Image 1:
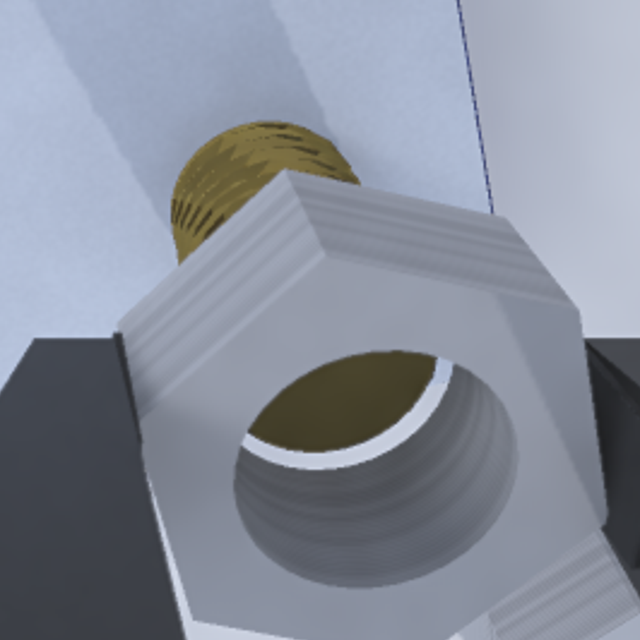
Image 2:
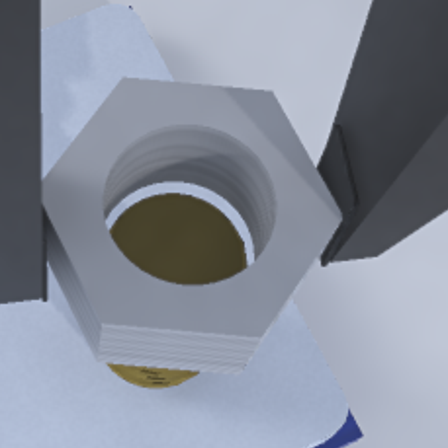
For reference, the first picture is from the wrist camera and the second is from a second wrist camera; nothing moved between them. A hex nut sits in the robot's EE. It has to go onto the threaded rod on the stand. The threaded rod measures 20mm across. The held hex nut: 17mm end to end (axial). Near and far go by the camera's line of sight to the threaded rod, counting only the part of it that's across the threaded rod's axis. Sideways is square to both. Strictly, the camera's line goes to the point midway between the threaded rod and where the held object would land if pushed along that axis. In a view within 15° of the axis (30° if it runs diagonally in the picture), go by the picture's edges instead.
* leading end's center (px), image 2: (176, 253)
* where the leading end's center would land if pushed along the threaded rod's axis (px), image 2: (175, 256)
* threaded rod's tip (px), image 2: (174, 257)
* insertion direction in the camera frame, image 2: [-0.05, 0.28, 0.96]
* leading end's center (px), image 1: (329, 365)
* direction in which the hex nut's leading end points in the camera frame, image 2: [-0.05, 0.29, 0.96]
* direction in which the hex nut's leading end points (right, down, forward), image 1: [0.00, -0.46, 0.89]
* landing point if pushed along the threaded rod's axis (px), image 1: (326, 359)
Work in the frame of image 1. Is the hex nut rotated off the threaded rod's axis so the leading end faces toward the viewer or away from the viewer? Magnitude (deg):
0.0°
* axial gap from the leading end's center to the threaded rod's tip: 1.1 mm
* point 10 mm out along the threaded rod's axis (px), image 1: (350, 420)
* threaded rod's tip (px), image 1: (325, 360)
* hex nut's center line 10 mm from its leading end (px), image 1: (354, 426)
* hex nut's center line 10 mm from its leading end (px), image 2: (183, 225)
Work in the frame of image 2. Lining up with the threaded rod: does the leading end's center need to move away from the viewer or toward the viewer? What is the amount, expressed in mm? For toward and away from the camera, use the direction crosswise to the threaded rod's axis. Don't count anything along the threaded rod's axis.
toward, 0.1 mm
